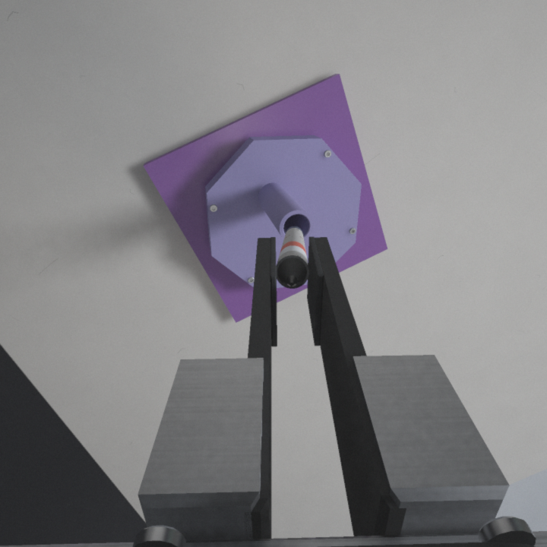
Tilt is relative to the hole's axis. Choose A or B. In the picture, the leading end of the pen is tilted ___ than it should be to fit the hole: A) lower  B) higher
A
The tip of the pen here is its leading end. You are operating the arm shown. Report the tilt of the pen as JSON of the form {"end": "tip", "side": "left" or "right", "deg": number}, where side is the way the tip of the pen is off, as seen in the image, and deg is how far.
{"end": "tip", "side": "right", "deg": 16}
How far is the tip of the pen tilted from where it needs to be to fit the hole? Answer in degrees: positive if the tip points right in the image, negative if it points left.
+16°
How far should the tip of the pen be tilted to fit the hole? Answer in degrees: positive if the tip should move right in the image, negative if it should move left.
-16°
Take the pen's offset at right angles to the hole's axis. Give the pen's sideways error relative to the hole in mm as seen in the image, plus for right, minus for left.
-5.0 mm
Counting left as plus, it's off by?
5.0 mm
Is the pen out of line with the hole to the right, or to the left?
left
